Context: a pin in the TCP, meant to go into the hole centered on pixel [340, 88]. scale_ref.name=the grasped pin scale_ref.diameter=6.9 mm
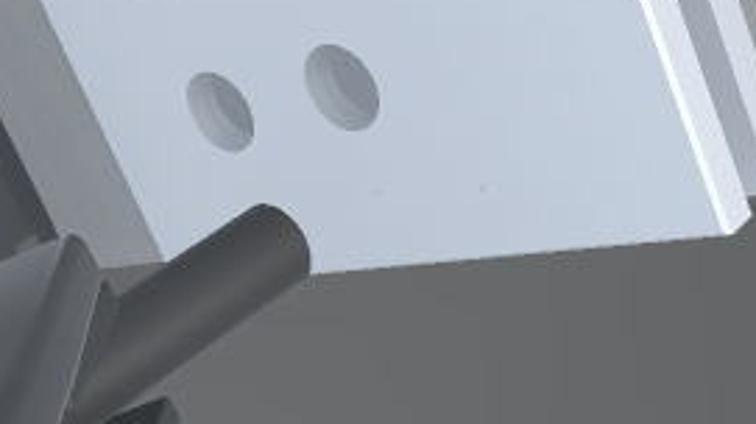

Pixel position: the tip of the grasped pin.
[276, 245]
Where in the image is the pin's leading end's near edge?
[300, 228]
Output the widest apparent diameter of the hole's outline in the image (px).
95 px
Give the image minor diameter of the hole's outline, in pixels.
64 px
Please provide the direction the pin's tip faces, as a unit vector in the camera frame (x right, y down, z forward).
[0.64, -0.49, 0.59]
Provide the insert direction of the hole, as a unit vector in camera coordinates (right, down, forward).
[0.62, -0.52, 0.58]
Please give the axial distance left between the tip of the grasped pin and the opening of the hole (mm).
15.4 mm
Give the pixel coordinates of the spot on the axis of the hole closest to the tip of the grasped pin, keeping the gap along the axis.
[218, 174]
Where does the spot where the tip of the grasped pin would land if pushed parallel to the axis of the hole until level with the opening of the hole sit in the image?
[395, 154]
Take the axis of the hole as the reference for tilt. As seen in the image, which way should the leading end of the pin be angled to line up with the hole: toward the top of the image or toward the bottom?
top
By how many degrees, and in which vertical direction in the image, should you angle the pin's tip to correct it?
2° up
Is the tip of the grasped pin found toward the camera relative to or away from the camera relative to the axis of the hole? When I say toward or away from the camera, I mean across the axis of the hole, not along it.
toward
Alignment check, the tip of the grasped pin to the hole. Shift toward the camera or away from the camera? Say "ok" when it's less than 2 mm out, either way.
ok
